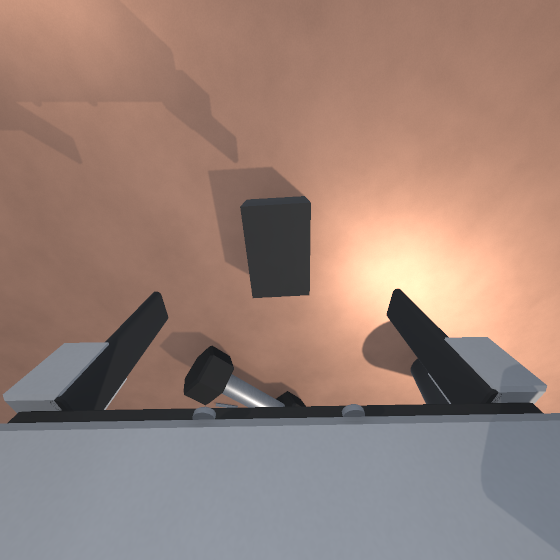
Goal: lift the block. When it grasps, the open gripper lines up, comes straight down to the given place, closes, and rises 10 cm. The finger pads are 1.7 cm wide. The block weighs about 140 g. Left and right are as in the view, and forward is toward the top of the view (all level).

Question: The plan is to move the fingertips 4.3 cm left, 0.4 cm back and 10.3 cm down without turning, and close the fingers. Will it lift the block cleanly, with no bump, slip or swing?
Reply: No
